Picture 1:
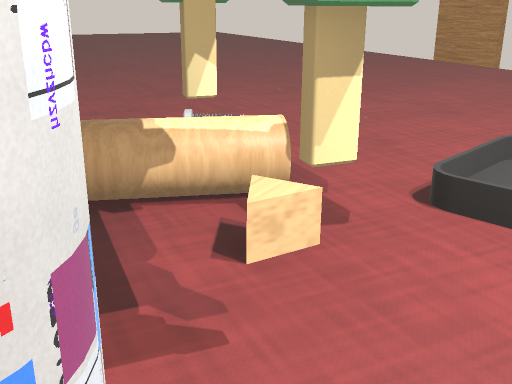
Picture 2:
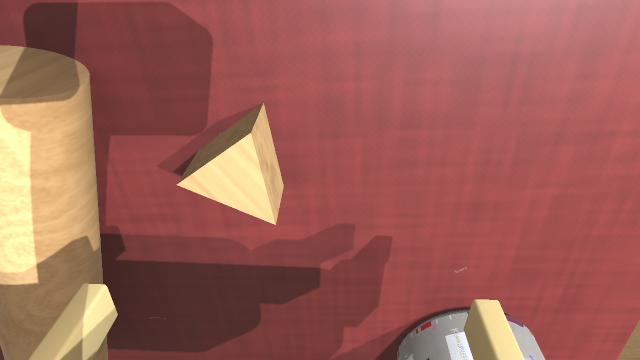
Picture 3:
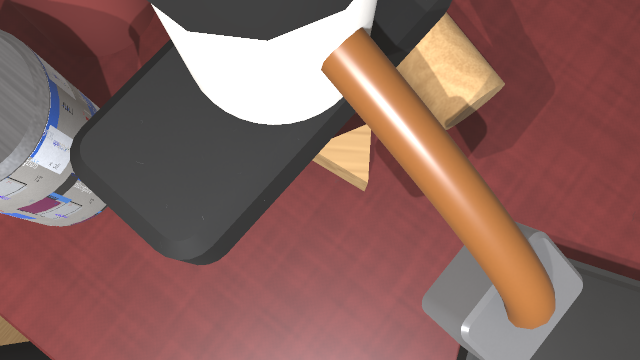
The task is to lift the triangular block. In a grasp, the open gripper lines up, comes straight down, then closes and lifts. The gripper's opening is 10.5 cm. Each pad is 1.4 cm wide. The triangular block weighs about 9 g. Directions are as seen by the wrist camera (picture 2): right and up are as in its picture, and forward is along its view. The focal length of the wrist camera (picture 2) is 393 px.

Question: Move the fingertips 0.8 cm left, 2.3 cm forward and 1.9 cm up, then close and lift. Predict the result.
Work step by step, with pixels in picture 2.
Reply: Open fingertips: [125, 225] and [420, 236]
Their height above the table: 3.1 cm
Way in: clear.
Between the pads: nothing. They close 0.5 cm short of it.
Answer: The fingers miss it, and close on air.

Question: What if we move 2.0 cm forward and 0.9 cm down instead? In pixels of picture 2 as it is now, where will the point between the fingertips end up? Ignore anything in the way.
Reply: [293, 313]

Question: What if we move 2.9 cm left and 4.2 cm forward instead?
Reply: [225, 271]

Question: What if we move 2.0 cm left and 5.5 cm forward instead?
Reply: [254, 265]

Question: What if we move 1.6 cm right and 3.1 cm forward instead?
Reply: [338, 279]
